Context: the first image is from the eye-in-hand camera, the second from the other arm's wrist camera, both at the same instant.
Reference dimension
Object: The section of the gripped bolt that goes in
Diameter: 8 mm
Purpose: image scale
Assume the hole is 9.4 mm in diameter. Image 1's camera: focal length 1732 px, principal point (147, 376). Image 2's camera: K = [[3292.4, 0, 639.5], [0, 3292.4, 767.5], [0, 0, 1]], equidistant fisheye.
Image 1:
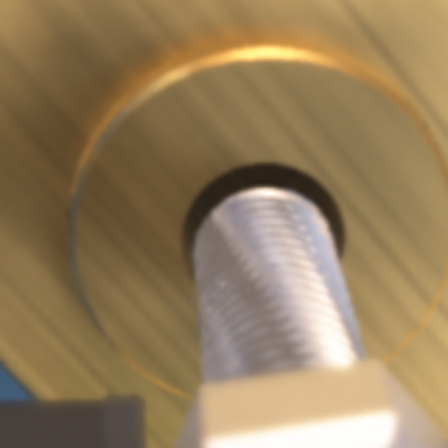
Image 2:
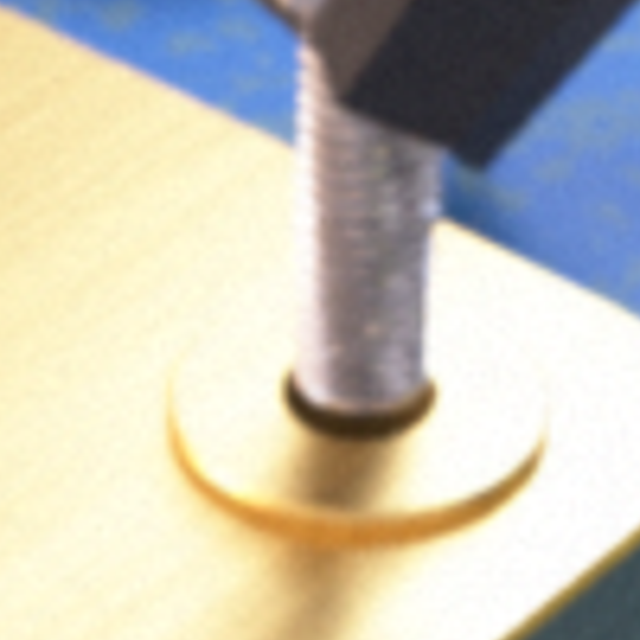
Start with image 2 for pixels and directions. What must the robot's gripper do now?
It's lined up and straight, so guide it straight in.
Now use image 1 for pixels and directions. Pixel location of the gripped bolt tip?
(263, 251)
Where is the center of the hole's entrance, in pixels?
(263, 240)
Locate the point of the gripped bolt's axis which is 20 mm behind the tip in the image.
(292, 419)
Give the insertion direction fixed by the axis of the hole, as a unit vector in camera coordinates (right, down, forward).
[-0.01, -0.45, 0.89]
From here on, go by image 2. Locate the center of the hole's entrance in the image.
(359, 391)
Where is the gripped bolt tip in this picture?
(362, 372)
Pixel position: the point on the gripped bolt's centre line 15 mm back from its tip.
(371, 153)
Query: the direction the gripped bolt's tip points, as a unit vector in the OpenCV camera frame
[-0.09, 0.71, 0.70]
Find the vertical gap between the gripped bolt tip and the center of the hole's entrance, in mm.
1.5 mm
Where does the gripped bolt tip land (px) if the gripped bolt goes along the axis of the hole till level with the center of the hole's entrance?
(361, 392)
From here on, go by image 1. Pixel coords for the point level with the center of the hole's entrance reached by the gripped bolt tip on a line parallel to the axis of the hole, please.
(261, 241)
